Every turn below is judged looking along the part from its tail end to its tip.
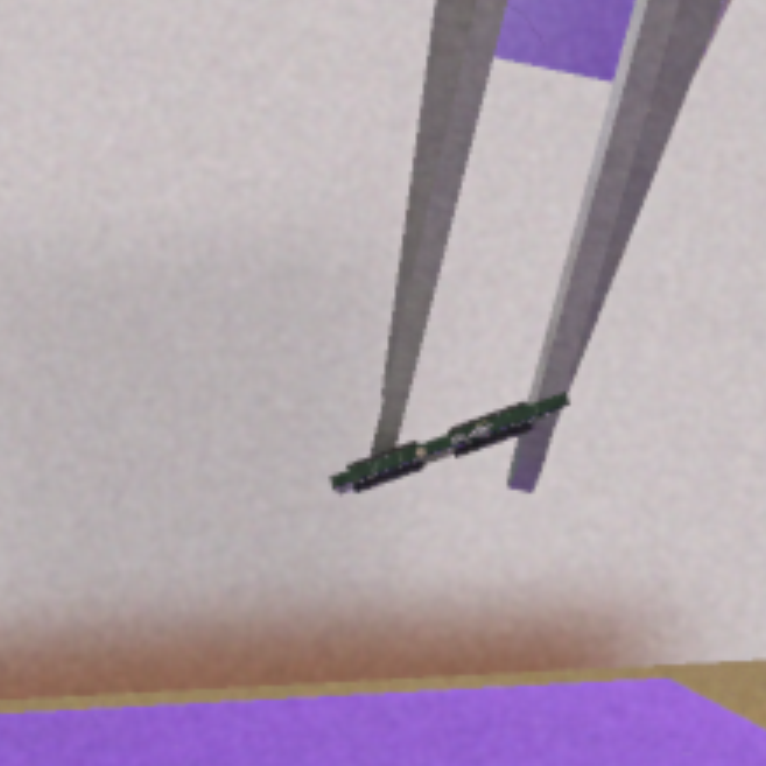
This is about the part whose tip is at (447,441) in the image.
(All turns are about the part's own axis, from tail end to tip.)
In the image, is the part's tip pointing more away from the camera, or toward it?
Toward
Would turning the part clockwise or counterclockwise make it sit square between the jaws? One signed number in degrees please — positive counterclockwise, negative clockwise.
+31.8
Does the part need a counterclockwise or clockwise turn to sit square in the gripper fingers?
Counterclockwise
